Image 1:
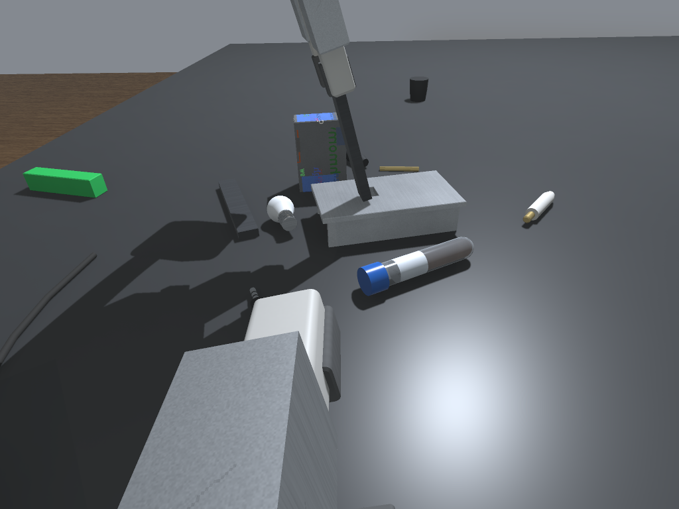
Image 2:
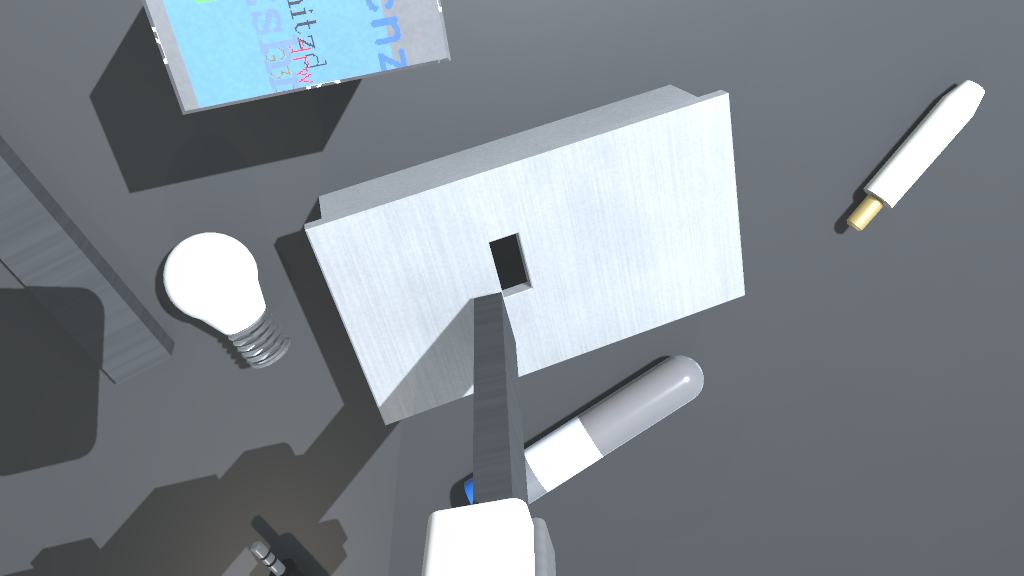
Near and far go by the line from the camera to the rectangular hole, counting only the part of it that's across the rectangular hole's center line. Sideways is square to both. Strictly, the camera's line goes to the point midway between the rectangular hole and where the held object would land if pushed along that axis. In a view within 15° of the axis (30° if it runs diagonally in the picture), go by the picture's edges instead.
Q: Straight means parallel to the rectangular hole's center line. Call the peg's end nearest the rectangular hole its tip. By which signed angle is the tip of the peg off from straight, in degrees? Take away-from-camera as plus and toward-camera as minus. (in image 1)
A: +4°

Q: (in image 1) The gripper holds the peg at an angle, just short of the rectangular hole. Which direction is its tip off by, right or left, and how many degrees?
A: Right, 13 degrees

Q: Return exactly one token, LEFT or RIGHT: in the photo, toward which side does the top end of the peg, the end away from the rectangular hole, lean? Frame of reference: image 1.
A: LEFT

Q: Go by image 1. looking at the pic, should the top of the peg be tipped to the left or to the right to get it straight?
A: right

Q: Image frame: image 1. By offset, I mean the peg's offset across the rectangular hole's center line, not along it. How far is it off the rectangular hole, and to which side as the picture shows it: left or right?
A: 5 mm to the left

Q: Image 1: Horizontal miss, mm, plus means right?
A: -5 mm

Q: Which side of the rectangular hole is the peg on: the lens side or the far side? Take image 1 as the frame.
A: the lens side

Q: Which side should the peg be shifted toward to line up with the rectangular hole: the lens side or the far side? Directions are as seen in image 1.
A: the far side
